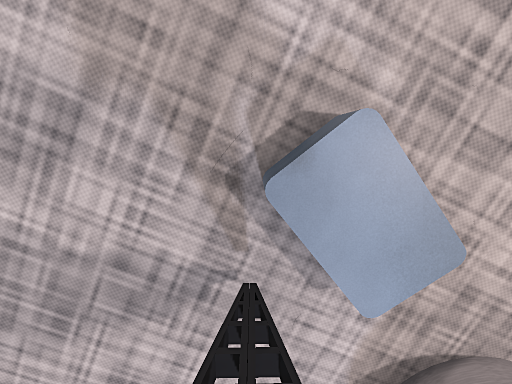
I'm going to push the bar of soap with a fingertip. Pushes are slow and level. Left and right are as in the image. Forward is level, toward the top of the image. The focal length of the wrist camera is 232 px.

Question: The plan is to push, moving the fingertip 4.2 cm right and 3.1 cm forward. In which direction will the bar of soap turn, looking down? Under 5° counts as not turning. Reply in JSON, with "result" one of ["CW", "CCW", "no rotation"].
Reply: {"result": "no rotation"}

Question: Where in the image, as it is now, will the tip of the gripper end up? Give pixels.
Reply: (330, 234)

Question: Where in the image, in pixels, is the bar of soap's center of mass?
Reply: (356, 215)

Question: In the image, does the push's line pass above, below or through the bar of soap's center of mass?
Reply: Through it

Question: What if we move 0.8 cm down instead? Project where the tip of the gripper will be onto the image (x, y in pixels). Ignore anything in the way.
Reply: (249, 278)

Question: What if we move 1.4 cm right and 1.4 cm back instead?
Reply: (275, 309)

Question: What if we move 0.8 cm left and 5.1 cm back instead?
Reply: (236, 364)
